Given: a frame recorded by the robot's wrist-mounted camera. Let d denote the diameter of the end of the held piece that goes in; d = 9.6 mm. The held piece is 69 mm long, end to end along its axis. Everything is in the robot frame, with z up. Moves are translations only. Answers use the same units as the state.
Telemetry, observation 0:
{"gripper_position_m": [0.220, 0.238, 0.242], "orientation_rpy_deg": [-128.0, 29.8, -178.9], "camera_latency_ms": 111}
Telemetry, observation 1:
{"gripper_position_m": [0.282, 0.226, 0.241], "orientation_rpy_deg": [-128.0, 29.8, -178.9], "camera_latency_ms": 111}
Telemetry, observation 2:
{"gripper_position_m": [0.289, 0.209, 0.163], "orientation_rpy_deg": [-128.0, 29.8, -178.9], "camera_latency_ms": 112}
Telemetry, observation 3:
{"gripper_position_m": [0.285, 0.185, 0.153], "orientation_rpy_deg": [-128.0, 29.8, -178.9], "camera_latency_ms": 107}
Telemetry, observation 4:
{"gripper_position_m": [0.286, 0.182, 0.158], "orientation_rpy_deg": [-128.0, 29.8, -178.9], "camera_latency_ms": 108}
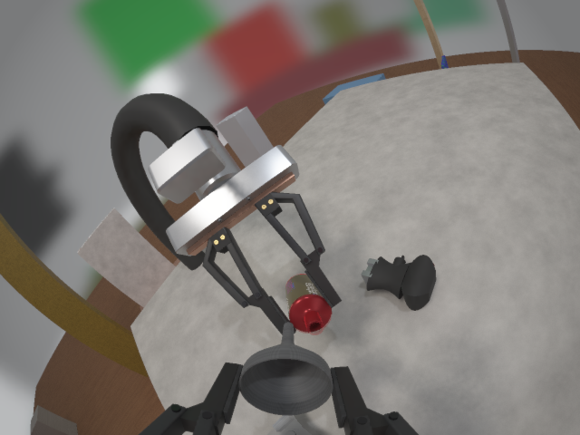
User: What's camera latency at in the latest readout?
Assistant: 108 ms

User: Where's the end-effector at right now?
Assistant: [0.286, 0.182, 0.158]
